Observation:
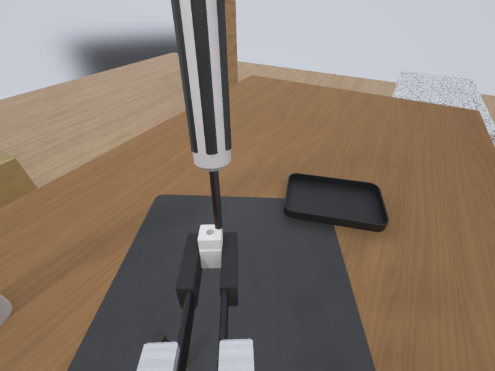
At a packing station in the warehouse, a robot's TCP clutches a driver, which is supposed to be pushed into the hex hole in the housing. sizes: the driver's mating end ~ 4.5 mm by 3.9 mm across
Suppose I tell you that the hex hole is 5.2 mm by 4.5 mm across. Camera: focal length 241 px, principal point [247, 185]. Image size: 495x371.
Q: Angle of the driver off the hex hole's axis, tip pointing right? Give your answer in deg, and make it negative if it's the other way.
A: 0.5
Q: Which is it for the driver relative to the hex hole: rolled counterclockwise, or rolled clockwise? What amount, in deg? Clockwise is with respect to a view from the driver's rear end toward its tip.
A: Hard to tell from this view: somewhere between 33.0° clockwise and 11.0° counterclockwise. I'd look again from closer, or from another side.
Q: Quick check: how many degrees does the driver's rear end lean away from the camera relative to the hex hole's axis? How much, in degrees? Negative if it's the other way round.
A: 0.4
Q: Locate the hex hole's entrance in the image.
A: [210, 232]
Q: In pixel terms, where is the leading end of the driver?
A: [218, 227]
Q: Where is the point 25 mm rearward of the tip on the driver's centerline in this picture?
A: [215, 189]
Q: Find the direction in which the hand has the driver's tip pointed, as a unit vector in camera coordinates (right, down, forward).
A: [0.01, 0.86, 0.51]
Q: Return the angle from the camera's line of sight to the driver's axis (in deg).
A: 50.2
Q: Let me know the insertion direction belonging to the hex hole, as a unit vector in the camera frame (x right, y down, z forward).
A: [0.00, 0.86, 0.51]
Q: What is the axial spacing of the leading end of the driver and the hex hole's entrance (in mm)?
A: 3
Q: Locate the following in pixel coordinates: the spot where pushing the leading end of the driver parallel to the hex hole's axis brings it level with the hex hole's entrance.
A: [219, 231]
